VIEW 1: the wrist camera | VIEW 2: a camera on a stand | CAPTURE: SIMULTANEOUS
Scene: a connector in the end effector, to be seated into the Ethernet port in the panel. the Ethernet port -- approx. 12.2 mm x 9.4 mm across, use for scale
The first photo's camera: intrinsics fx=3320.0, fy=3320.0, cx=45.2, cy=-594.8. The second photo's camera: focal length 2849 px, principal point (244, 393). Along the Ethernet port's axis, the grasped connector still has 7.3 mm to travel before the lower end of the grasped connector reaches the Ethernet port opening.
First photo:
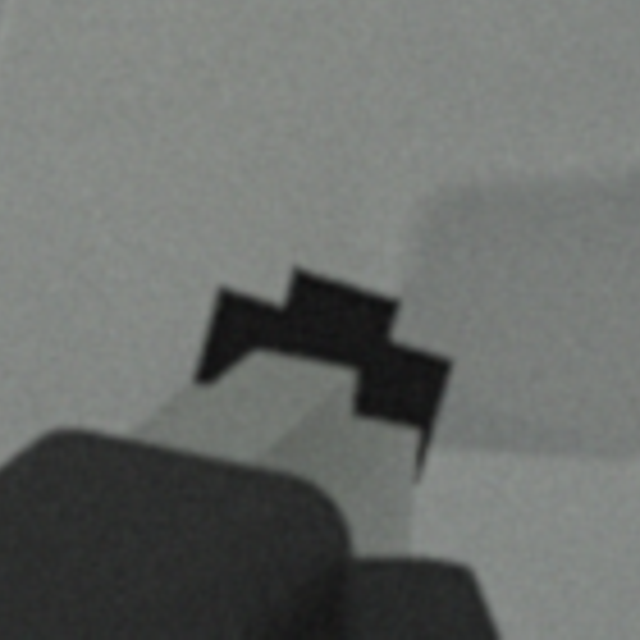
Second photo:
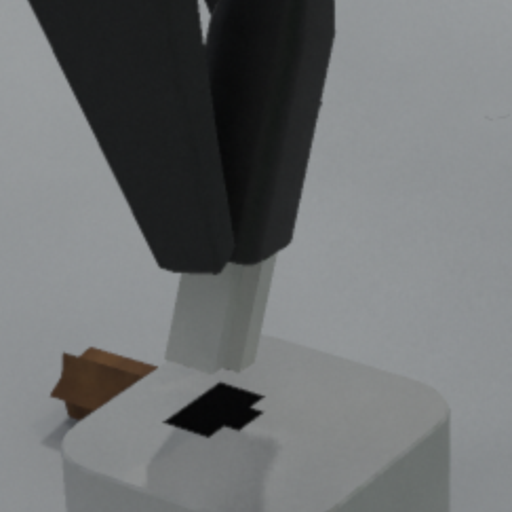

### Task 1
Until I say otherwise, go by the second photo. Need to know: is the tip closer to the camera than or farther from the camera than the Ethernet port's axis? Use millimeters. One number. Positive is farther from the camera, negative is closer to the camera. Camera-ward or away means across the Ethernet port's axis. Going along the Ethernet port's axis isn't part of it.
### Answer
0.4
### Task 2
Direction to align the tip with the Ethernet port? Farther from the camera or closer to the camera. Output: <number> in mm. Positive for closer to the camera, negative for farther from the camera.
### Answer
0.4
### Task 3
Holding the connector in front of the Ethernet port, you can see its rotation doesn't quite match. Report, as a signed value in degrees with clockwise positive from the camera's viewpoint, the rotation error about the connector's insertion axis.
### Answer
-13 degrees
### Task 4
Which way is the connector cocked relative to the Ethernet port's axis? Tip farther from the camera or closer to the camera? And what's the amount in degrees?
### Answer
closer, 9 degrees
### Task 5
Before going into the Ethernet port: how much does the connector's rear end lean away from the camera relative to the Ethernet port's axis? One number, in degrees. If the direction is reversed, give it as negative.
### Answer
9
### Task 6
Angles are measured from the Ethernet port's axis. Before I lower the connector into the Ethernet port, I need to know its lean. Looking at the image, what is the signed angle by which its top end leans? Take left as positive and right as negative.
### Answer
-14°
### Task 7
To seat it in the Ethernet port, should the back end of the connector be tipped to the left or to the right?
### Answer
left
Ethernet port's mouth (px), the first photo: (318, 385)
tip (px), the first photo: (299, 472)
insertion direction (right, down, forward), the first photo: [0.19, -0.19, 0.96]
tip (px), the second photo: (206, 356)
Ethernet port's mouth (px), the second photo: (214, 409)
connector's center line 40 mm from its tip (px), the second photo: (269, 45)
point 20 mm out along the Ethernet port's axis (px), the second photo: (206, 266)
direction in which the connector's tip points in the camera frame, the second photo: [-0.19, 0.92, 0.34]
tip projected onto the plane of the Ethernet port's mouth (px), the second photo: (209, 408)
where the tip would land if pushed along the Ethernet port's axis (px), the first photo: (316, 398)
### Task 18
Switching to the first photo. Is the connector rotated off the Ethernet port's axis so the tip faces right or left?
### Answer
right
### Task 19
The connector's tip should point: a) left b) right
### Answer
a
